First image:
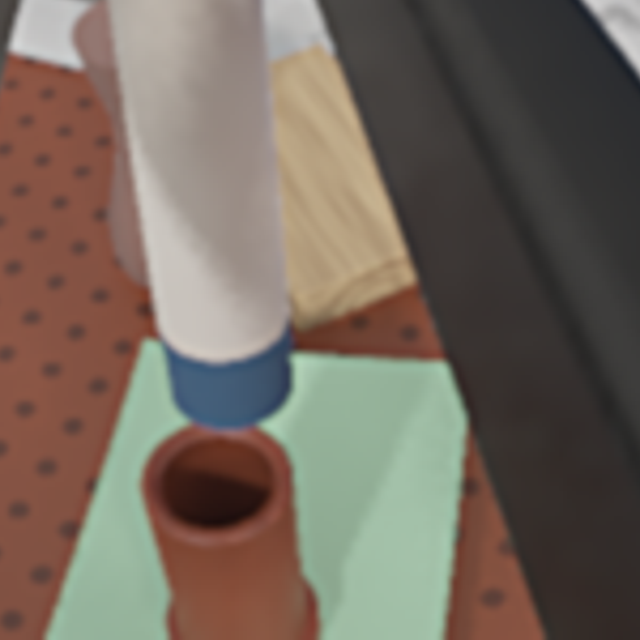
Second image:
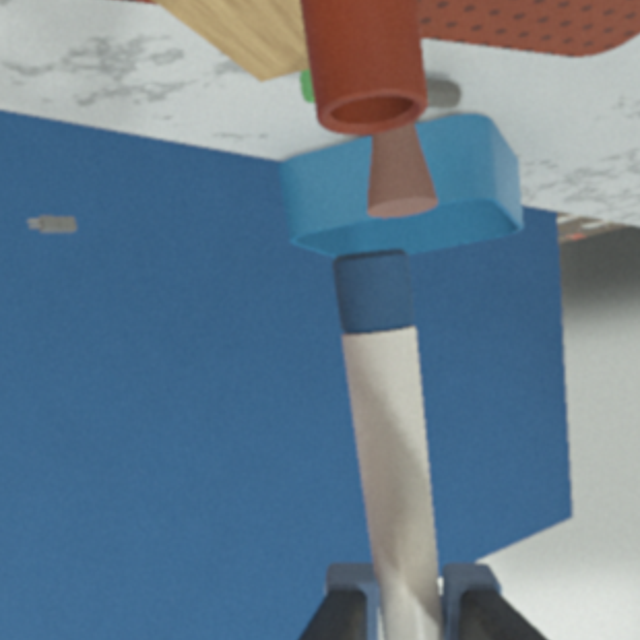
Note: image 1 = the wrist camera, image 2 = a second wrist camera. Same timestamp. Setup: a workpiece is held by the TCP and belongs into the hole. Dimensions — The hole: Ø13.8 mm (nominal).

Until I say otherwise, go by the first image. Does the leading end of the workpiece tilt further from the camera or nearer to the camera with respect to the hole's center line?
Nearer

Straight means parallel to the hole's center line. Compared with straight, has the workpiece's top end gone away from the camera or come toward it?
Away

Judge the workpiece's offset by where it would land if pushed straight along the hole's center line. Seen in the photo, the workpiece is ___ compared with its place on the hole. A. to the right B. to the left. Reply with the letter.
A

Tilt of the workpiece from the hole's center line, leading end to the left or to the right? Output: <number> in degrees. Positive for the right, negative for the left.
-1

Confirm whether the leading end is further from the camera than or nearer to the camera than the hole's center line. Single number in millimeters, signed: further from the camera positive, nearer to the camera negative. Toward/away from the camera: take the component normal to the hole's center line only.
-0.6
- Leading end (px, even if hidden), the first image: (232, 391)
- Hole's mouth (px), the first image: (216, 477)
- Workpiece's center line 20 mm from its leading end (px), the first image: (217, 263)
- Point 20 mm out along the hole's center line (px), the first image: (200, 392)
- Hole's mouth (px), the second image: (372, 115)
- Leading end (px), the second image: (369, 252)
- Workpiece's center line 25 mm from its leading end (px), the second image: (386, 400)
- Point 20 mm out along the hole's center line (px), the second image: (389, 250)
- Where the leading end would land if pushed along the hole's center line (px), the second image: (351, 117)
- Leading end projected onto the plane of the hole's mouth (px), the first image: (245, 476)

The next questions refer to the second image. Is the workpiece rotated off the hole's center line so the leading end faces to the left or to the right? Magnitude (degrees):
Right, 1 degree
